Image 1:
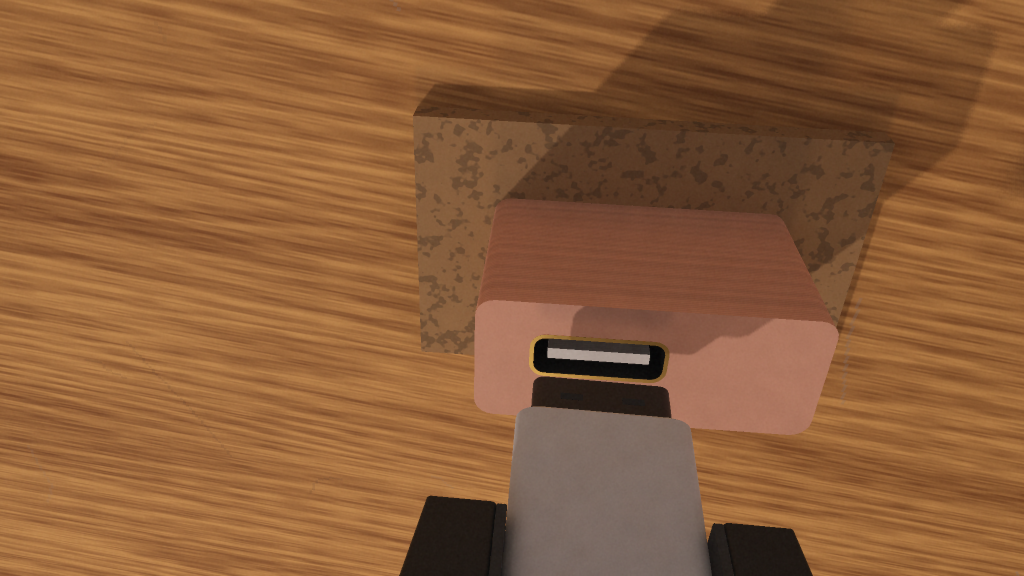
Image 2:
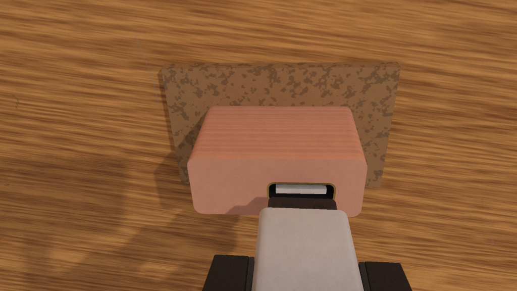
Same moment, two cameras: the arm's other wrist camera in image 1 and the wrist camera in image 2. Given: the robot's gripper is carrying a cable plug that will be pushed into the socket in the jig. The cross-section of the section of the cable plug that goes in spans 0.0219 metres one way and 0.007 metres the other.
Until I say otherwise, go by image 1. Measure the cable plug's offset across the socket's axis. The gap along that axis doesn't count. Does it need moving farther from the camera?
No.
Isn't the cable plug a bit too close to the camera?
No
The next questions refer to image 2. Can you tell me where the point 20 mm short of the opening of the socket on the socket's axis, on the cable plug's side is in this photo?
(302, 234)
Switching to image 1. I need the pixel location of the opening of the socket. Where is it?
(598, 359)
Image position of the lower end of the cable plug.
(599, 395)
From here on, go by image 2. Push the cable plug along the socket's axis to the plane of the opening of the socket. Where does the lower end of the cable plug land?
(301, 190)
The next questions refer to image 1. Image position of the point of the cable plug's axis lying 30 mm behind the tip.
(603, 558)
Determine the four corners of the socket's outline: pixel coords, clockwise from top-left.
(534, 337), (666, 346), (660, 380), (532, 371)
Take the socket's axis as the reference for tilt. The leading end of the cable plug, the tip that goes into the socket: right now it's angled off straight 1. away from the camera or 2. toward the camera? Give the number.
2
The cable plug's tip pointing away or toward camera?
toward
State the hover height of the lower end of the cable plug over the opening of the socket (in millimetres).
8 mm
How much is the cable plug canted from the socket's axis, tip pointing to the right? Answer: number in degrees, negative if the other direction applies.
0.9
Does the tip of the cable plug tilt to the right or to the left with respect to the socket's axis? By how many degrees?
Right, 0.9 deg
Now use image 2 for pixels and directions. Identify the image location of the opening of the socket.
(301, 192)
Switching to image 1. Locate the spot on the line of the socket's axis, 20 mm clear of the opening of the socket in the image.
(602, 440)
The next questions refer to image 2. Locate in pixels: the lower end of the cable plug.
(301, 206)
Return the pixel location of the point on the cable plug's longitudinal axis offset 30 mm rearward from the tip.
(305, 275)
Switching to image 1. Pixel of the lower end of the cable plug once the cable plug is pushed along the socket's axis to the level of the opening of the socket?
(598, 364)
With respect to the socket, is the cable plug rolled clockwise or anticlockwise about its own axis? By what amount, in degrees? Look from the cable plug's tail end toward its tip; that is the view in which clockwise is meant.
Clockwise, 1.3 deg
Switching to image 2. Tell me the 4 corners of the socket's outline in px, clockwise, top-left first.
(268, 183), (334, 184), (332, 201), (269, 200)
